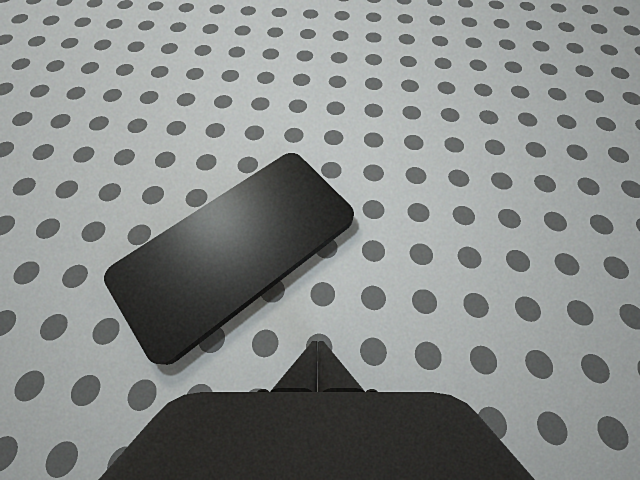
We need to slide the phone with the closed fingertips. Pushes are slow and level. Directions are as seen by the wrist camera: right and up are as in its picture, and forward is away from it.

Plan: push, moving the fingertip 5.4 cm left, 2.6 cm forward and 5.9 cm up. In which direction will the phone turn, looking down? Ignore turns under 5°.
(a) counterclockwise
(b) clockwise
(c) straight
c

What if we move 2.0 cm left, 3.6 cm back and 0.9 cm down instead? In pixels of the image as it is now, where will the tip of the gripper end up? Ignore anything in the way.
(270, 402)
